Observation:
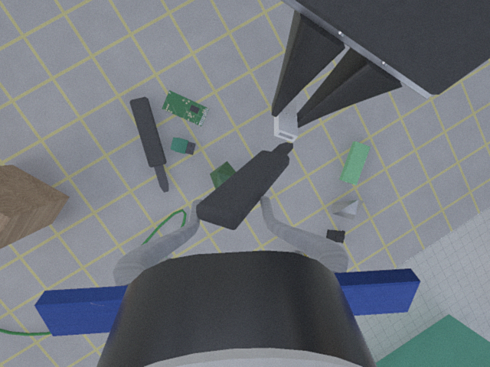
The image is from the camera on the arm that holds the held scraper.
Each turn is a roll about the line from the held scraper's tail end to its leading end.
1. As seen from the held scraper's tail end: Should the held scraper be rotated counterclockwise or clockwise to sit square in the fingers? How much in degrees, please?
4° counterclockwise

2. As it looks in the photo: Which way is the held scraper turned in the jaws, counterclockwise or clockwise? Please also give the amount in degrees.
4° clockwise
